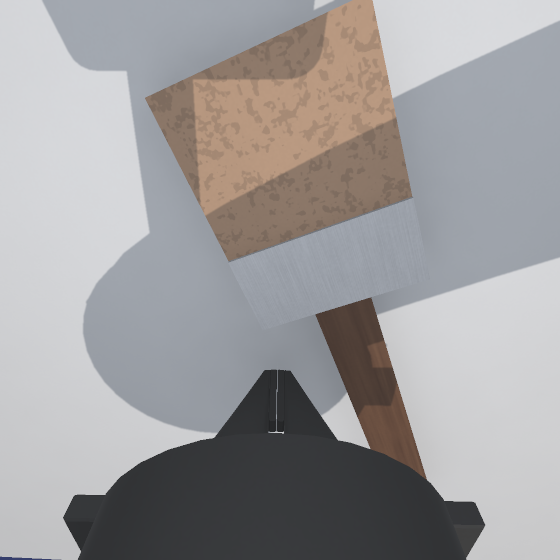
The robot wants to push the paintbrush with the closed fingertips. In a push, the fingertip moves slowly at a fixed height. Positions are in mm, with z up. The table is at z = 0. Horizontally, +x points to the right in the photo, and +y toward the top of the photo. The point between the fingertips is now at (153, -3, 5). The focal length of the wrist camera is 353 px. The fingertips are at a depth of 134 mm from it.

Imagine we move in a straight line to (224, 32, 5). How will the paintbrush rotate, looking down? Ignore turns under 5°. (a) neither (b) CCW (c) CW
b
